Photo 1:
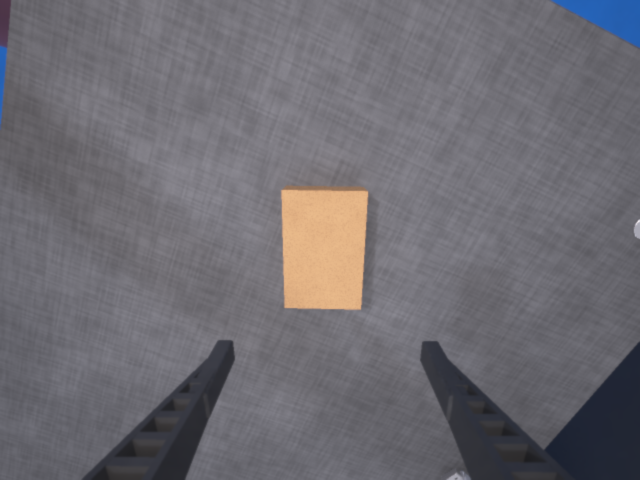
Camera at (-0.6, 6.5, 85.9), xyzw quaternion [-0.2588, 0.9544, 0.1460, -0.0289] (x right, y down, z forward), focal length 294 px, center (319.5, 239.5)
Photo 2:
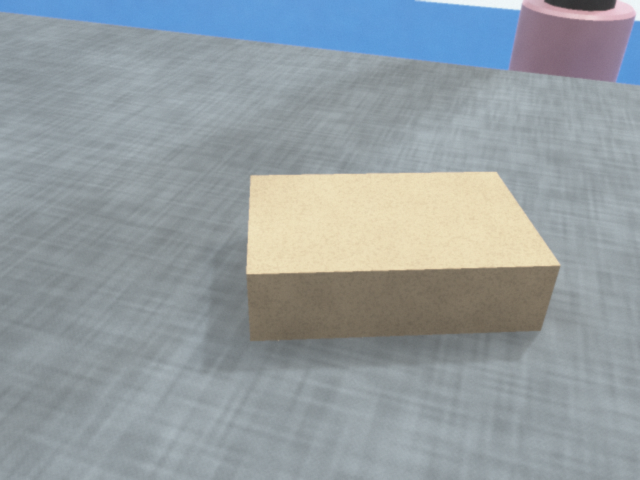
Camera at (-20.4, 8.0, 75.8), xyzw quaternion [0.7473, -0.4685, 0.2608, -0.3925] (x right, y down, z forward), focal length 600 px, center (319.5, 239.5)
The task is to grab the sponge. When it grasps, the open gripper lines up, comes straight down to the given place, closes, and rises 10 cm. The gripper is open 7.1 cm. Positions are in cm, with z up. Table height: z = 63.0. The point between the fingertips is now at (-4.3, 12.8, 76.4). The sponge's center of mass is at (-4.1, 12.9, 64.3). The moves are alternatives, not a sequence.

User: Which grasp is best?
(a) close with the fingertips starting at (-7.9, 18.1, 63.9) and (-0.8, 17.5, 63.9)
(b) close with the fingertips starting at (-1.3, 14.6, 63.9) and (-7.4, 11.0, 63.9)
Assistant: (b)

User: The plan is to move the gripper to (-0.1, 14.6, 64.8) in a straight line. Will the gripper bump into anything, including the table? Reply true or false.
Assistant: true

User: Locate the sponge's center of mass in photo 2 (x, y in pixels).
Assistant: (385, 247)

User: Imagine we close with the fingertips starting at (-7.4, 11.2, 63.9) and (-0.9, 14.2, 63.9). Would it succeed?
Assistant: Yes.

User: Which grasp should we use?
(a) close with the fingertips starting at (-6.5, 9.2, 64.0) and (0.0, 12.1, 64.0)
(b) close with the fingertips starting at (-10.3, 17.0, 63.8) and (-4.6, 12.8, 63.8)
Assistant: (a)

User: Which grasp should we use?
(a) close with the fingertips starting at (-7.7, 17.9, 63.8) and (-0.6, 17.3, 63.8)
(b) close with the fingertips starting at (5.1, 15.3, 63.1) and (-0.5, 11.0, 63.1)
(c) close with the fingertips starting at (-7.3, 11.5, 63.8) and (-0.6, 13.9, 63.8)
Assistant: (c)

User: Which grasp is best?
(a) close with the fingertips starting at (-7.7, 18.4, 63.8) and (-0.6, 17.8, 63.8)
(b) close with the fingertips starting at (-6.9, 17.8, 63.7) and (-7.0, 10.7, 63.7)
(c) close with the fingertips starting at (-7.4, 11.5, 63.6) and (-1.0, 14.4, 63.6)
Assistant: (c)

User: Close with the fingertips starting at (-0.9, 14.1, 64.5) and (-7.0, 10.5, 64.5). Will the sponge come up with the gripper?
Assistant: Yes
